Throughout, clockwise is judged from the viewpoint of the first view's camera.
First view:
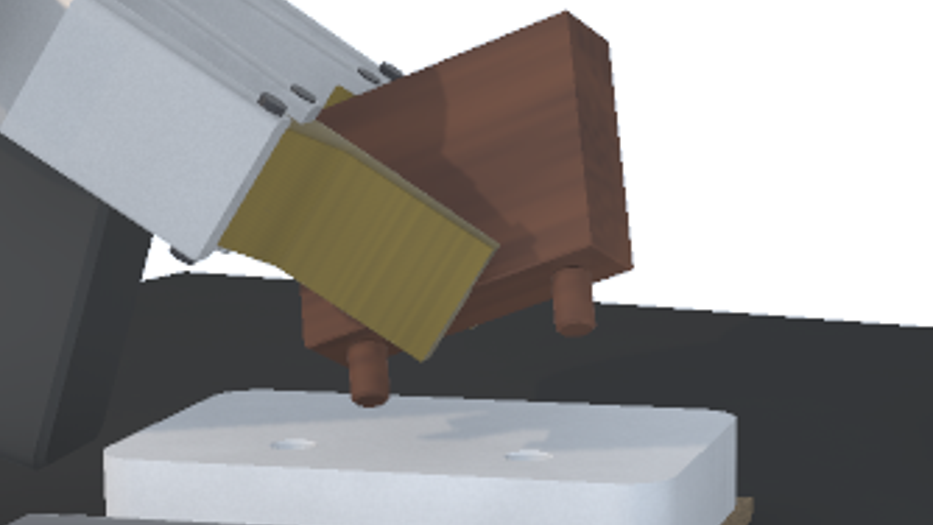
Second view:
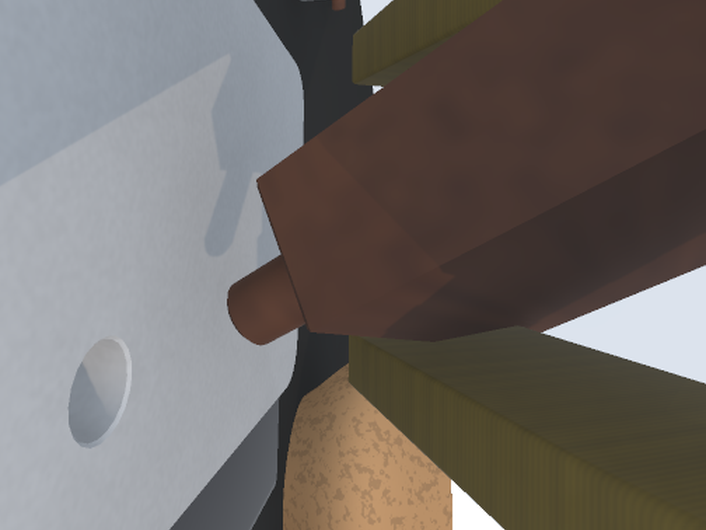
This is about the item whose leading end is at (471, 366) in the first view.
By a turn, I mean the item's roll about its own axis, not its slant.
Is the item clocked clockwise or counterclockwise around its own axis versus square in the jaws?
counterclockwise

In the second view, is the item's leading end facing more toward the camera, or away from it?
away
